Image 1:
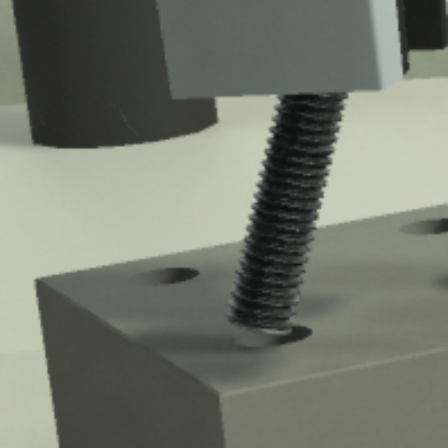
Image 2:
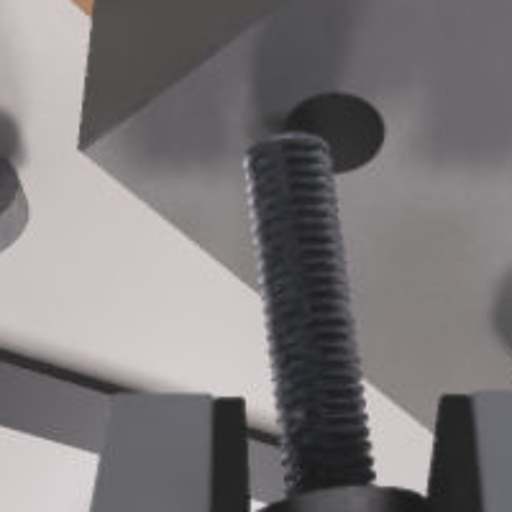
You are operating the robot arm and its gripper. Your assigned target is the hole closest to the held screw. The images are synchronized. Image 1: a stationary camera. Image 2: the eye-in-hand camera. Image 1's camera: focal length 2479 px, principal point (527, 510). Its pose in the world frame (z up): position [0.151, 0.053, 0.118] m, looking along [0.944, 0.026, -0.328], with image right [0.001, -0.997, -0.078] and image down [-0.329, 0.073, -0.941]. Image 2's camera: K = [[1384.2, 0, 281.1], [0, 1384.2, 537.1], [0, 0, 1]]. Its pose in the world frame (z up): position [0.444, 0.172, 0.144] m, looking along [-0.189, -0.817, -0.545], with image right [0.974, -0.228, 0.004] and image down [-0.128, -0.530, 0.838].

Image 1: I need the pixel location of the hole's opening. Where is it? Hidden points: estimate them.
(272, 335)
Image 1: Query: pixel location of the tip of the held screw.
(258, 325)
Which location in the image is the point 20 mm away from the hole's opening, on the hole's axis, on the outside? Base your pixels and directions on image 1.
(252, 166)
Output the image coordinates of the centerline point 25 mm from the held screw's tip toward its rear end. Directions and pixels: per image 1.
(308, 114)
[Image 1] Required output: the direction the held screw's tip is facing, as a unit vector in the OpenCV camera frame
[-0.25, 0.93, 0.28]
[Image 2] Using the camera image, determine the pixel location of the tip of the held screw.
(286, 153)
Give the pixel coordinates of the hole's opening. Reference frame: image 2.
(333, 134)
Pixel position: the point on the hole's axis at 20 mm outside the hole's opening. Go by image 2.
(339, 299)
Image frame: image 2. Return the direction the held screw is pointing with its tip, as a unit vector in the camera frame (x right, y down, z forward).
[-0.12, -0.96, 0.25]
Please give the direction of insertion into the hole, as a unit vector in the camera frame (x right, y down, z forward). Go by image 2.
[0.00, -0.84, 0.55]
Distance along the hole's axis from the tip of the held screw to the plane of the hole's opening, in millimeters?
2.4 mm
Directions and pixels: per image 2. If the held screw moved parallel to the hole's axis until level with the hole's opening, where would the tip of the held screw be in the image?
(286, 134)
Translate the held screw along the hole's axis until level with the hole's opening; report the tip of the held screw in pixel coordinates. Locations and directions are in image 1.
(260, 345)
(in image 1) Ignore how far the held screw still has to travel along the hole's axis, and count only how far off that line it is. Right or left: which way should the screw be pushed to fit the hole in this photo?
It should be pushed to the right.
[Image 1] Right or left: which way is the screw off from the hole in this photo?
It's off to the left.
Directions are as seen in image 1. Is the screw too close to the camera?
Yes.
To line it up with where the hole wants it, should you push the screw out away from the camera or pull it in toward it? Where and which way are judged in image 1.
Push out
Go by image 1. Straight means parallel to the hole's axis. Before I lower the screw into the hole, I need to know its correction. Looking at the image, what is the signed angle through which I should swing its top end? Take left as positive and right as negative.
19°
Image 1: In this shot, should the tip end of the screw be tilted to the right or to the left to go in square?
It should be tilted to the right.
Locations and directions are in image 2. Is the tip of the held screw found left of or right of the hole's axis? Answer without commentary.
left
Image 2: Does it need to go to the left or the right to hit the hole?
right
